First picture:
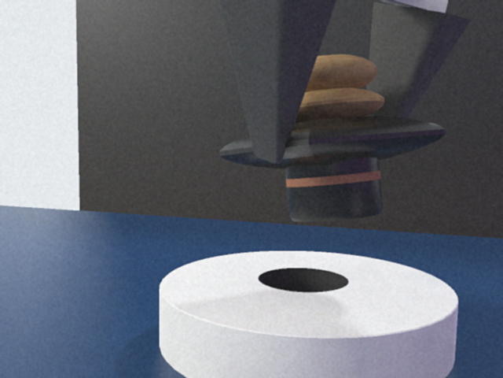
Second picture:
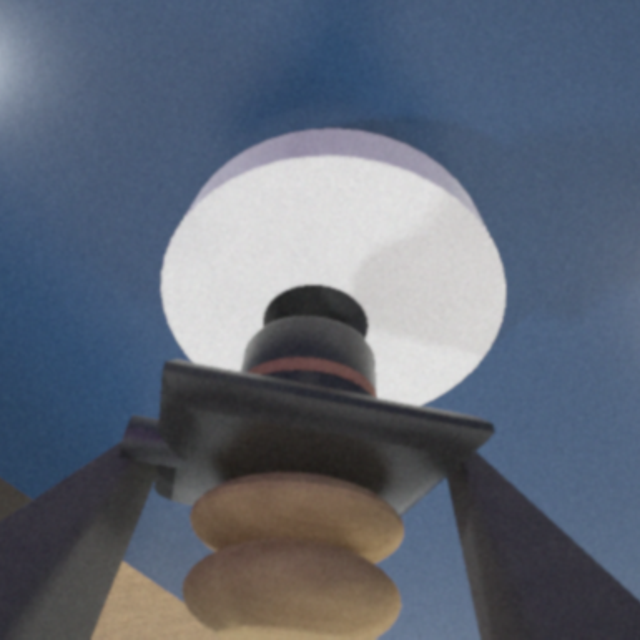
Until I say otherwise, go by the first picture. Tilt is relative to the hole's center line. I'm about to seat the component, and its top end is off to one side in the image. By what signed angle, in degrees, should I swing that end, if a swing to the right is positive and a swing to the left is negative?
7°
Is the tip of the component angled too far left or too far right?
Too far right
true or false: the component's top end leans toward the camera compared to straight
false
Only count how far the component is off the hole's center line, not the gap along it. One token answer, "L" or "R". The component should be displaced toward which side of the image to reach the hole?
L
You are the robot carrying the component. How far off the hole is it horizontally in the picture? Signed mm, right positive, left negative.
+11 mm
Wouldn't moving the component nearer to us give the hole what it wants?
No
